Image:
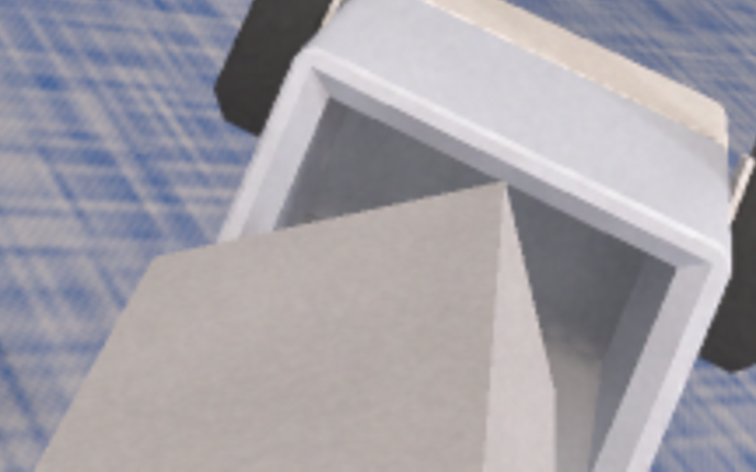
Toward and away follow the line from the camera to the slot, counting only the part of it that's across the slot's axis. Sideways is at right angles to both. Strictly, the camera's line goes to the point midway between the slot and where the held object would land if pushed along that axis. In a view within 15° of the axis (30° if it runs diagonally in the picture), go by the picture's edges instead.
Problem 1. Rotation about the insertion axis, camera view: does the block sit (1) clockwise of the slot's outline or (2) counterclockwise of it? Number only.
2
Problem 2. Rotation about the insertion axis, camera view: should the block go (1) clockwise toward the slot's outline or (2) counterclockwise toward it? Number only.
1
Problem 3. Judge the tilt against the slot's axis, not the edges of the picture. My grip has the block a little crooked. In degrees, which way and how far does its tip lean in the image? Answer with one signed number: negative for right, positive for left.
5°
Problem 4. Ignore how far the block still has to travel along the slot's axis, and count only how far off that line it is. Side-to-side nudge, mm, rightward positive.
6 mm
